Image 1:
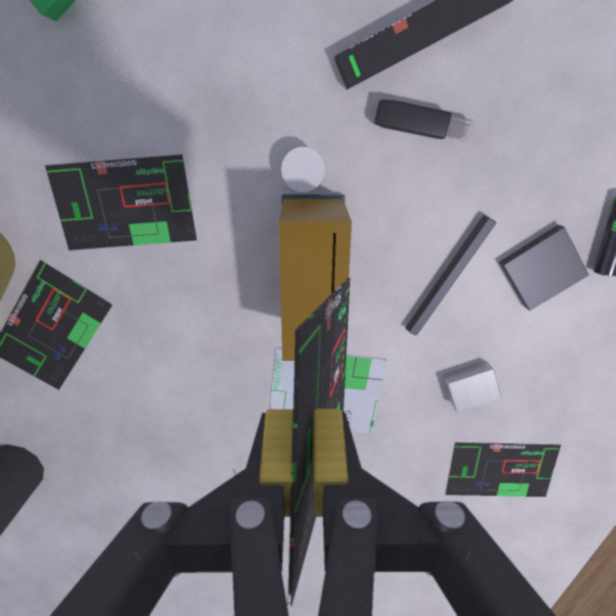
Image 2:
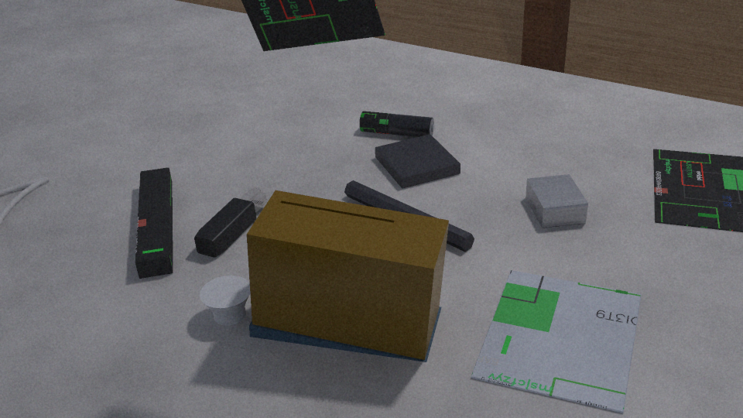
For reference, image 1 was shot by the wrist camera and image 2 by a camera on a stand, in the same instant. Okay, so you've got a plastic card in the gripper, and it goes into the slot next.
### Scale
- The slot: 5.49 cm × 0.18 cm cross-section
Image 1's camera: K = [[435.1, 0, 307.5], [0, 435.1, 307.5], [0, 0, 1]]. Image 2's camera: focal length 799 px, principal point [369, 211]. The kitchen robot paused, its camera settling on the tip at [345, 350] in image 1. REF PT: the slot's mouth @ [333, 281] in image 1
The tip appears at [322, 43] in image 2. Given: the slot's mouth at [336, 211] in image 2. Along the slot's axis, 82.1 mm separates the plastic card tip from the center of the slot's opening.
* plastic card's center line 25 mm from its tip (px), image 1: [337, 371]
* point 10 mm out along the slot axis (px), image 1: [334, 288]
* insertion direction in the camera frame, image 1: [-0.01, -0.44, 0.90]
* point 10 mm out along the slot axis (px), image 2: [336, 193]
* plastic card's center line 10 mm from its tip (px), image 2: [314, 22]
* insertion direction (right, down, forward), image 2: [-0.04, 0.82, 0.57]
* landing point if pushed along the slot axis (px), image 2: [322, 209]
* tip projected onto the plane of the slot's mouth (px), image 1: [332, 269]
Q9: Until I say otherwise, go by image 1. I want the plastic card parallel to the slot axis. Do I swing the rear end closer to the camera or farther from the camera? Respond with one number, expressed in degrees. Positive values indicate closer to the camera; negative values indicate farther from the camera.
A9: -18
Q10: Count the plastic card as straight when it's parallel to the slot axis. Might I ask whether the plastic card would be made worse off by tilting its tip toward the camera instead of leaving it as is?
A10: No
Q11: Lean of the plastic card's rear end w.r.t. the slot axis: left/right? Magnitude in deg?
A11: 9° left
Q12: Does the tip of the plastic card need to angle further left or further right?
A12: Further left
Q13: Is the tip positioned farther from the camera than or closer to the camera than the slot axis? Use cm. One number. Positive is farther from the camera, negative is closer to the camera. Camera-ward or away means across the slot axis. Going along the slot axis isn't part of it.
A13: -0.69
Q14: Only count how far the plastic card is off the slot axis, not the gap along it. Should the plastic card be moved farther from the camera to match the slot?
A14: Yes
